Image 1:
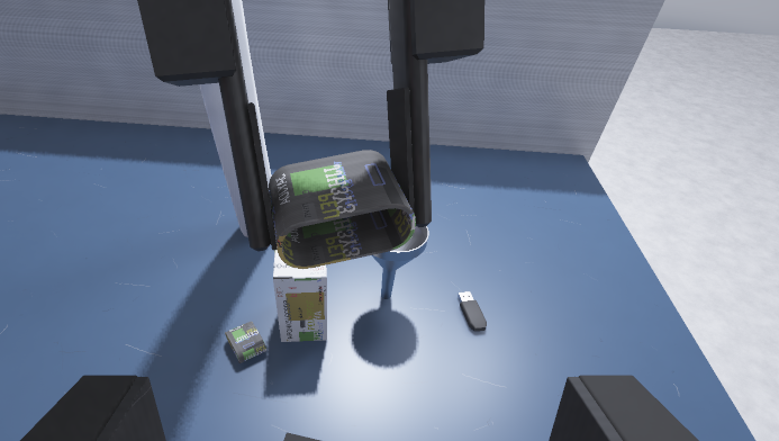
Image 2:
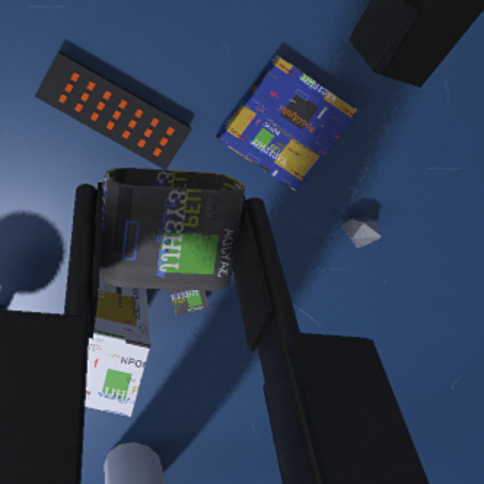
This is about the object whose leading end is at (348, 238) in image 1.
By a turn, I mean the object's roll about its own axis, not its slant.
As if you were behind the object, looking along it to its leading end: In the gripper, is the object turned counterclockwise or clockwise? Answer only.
Clockwise
